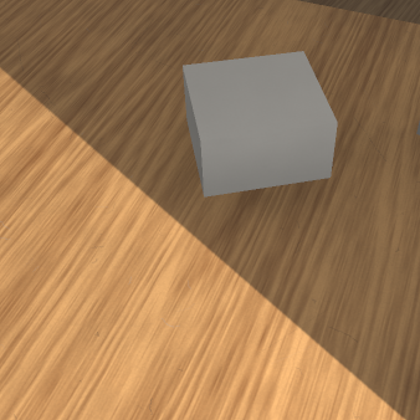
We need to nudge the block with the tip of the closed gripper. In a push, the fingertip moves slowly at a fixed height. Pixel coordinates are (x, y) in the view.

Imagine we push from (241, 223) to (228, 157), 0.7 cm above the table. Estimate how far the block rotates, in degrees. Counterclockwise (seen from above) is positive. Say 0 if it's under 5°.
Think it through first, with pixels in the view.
In the view, it goes mostly up.
The center of mass is at (255, 121). Projected to the push's height, it's at (255, 135).
The push's line passes left of the center of mass.
Pushing up, left of the center of mass, turns it clockwise.
Answer: -15
